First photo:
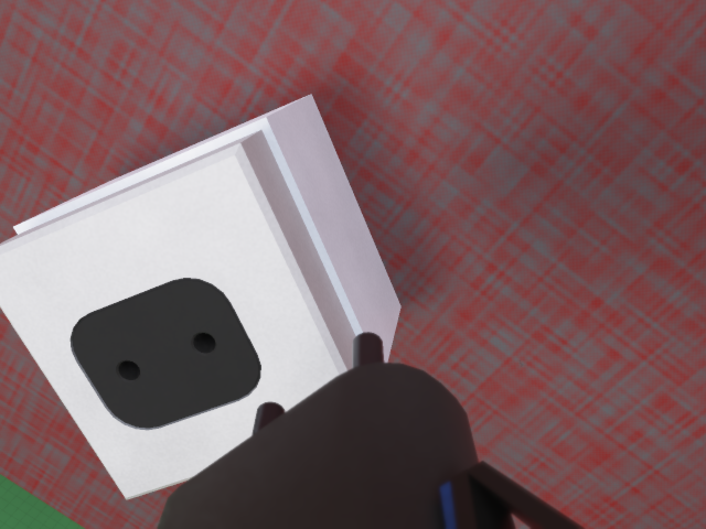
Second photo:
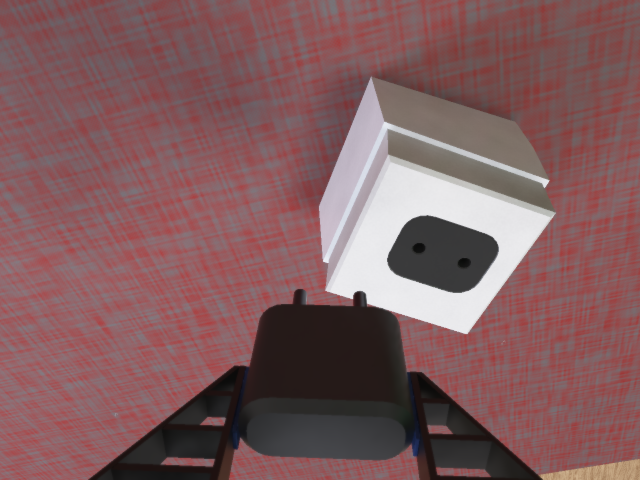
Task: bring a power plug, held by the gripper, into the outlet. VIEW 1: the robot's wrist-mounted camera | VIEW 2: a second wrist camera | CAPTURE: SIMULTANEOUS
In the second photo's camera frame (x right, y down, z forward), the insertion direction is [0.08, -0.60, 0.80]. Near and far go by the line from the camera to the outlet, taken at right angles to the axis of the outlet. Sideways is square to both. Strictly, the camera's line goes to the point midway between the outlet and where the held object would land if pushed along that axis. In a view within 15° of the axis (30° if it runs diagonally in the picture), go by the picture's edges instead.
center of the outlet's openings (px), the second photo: (442, 256)
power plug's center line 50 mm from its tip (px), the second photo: (326, 410)
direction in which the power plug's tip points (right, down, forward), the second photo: [0.03, -0.49, 0.87]
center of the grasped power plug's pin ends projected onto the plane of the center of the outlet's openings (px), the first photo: (338, 283)
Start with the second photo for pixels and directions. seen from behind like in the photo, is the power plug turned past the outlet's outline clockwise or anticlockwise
anticlockwise
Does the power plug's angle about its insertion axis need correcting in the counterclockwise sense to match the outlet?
No.
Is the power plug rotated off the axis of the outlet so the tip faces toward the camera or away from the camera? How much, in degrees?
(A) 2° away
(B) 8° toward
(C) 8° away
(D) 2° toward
C
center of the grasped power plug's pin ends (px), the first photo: (317, 377)
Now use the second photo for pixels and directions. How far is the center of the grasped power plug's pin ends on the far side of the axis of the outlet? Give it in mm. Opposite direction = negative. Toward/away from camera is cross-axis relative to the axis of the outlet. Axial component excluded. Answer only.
-15.2
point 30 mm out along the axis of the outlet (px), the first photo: (105, 441)
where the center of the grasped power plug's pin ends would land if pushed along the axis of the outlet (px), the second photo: (337, 227)
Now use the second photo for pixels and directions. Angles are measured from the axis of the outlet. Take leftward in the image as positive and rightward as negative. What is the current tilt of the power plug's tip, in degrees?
4°
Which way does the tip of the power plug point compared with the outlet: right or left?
Left
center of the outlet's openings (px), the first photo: (165, 357)
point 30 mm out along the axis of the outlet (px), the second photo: (450, 310)
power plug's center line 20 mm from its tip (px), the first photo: (309, 484)
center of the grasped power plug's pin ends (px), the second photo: (330, 294)
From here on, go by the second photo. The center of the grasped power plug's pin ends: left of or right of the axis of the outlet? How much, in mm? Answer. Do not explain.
left, 39.2 mm
